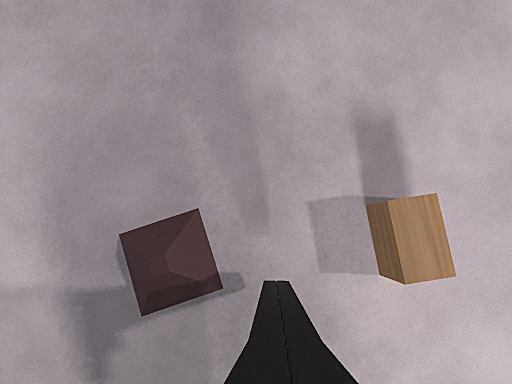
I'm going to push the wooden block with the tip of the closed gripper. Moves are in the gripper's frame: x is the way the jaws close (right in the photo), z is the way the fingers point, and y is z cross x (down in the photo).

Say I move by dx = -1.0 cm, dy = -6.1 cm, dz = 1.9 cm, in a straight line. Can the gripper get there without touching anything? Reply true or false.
true

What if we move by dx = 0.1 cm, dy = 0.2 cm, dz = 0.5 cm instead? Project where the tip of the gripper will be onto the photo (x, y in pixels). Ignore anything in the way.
[276, 287]
